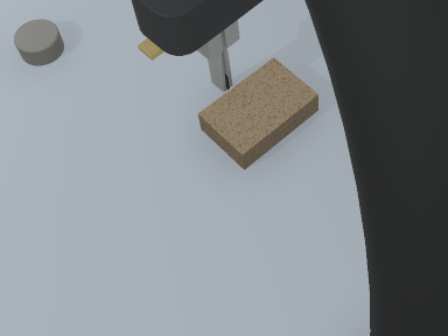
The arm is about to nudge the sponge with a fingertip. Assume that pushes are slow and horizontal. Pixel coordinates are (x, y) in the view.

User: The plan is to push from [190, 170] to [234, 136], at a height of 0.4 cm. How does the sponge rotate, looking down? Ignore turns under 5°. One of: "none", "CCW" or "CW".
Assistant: none
